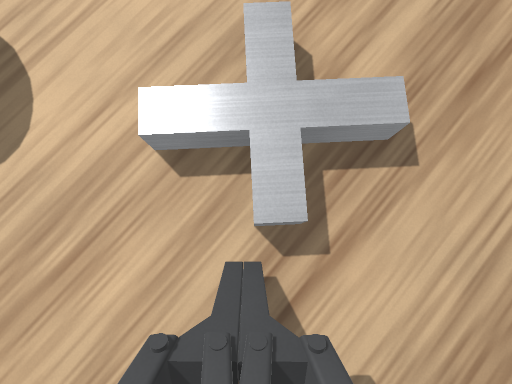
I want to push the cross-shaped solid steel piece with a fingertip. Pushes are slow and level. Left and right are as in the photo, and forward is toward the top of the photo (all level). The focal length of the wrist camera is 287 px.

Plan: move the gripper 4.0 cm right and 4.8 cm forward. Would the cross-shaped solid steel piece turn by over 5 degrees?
Yes.

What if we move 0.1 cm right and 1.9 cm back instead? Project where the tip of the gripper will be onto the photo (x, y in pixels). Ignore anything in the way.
[244, 326]
